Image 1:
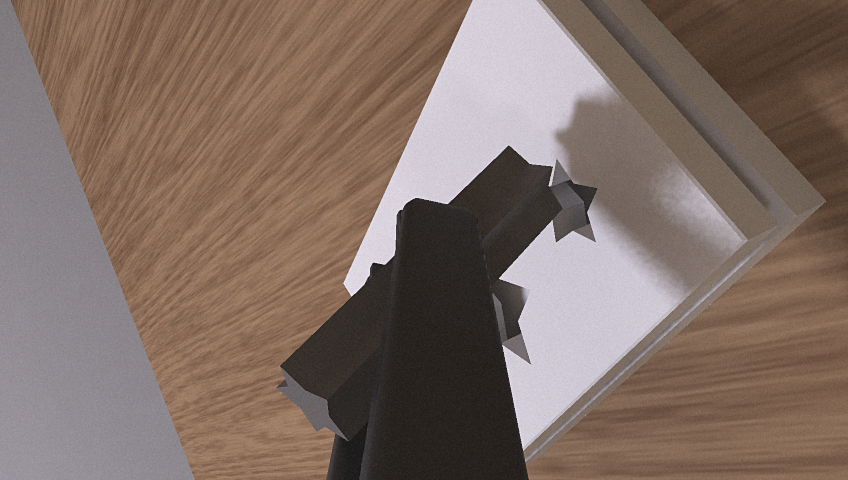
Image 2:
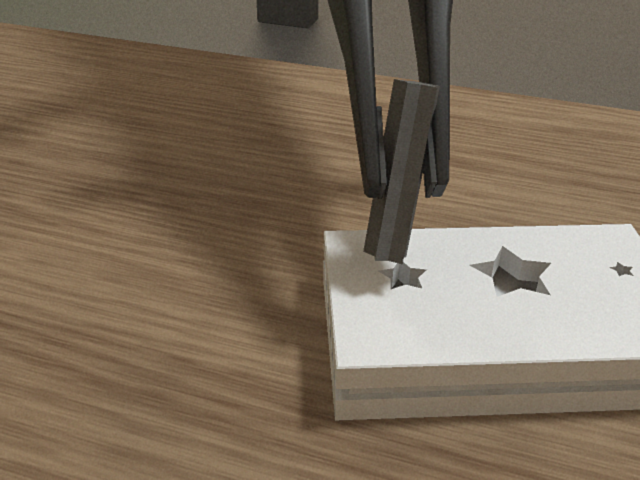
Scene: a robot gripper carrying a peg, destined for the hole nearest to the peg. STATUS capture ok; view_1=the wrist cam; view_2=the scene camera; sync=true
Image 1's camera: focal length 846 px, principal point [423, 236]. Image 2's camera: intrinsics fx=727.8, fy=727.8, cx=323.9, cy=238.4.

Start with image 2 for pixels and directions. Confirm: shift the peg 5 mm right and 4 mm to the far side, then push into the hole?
No. Tilt the peg's rear end 6° left and 20° to the near side, pivoting on its tip. Then make that move, and slide it straight in.
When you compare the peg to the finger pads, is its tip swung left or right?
left
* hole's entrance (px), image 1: [567, 205]
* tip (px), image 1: [528, 181]
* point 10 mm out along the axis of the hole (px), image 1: [519, 223]
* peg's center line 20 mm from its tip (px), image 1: [444, 267]
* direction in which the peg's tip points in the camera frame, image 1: [0.62, -0.60, 0.50]
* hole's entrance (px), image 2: [403, 275]
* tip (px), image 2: [385, 256]
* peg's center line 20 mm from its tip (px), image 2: [399, 184]
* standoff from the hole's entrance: 9 mm
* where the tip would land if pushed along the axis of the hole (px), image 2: [383, 282]
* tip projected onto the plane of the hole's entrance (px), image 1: [572, 166]
